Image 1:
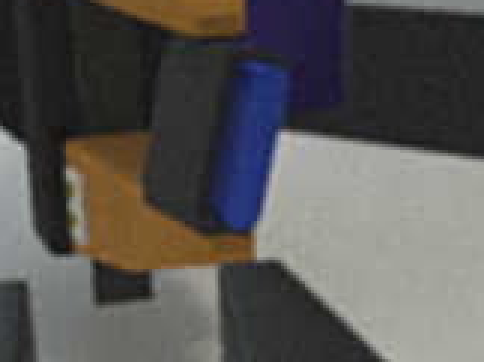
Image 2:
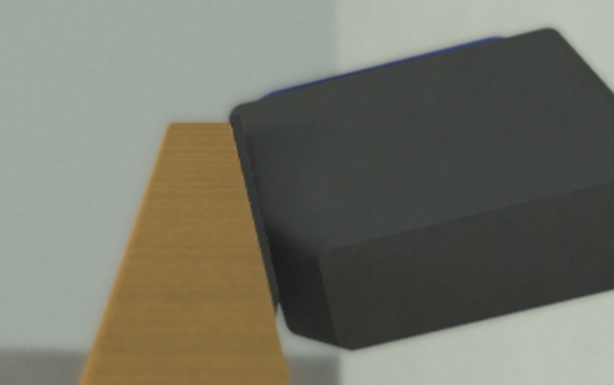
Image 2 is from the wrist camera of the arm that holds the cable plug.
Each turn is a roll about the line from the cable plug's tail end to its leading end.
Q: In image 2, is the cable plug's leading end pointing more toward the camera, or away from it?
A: Away

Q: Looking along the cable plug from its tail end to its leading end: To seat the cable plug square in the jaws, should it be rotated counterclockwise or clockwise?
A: Clockwise
